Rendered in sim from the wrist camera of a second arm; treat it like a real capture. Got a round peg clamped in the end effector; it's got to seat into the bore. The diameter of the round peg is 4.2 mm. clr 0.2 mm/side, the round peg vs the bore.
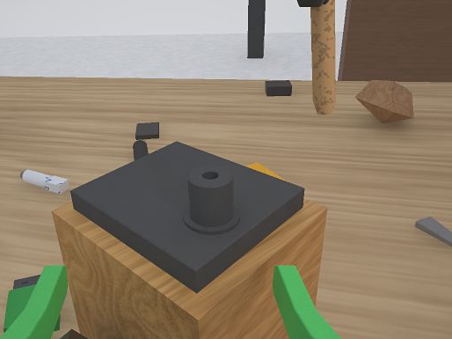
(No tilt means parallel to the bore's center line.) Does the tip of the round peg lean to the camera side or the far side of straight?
It leans to the camera side, by 8°.
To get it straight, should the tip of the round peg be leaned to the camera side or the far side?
Lean it 8° to the far side.
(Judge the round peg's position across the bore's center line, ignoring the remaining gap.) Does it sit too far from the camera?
No.
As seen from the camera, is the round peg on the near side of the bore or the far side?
near
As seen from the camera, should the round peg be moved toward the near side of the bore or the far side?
far
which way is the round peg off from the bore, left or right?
right
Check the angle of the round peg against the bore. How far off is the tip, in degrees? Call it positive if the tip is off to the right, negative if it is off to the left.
+5°
